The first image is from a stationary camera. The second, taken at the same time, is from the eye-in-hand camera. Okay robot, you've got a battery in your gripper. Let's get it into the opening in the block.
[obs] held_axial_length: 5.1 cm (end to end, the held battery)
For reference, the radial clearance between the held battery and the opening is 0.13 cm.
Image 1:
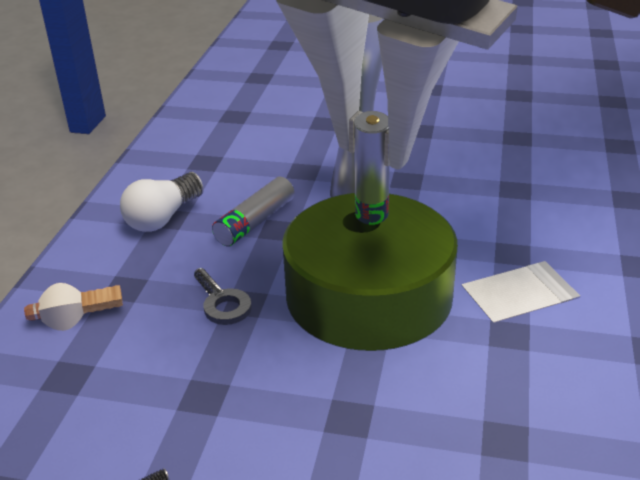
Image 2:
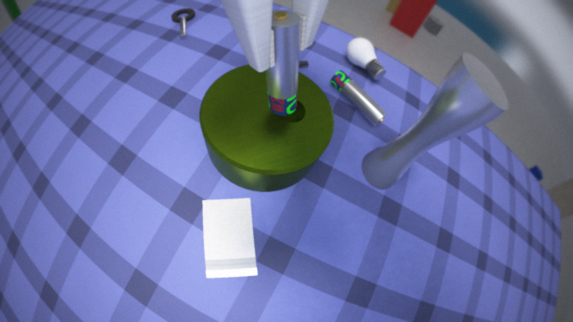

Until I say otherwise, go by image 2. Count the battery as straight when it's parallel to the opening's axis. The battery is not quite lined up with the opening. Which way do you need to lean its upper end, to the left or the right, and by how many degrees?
To the right, 10°
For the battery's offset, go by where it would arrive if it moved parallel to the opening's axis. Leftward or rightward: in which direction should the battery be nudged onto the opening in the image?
Rightward
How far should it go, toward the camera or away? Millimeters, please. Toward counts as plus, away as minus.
-4.2 mm
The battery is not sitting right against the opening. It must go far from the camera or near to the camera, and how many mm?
Far from the camera, by 4.2 mm.
